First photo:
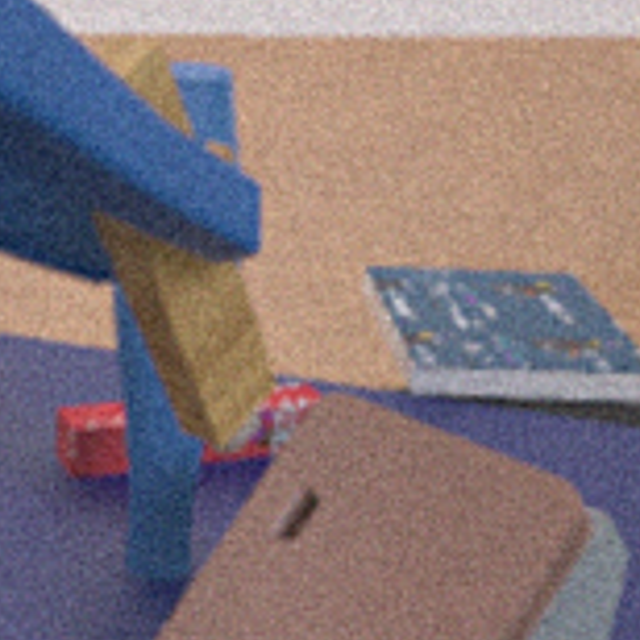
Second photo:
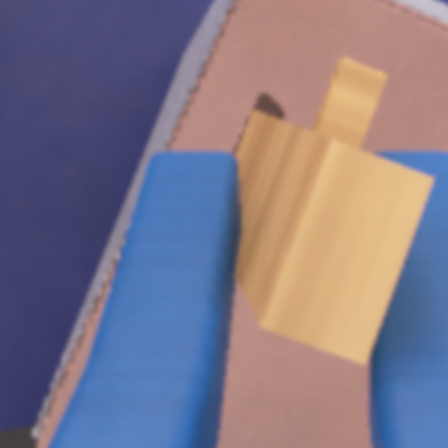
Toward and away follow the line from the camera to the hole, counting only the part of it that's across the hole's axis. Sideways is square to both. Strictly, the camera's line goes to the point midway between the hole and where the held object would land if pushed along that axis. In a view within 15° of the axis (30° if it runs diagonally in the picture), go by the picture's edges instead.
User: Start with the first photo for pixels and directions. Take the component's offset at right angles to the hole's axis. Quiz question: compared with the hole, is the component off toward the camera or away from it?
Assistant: Away from it

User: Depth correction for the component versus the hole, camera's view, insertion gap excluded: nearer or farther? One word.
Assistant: nearer

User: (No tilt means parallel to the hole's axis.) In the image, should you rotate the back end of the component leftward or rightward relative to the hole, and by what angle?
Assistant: Leftward, 14°

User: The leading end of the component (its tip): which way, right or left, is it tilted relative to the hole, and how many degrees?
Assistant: Left, 14°

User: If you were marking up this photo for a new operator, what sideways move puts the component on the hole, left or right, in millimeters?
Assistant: Left, 1.7 mm

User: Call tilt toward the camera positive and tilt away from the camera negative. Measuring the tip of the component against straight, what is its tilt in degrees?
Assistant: +6°
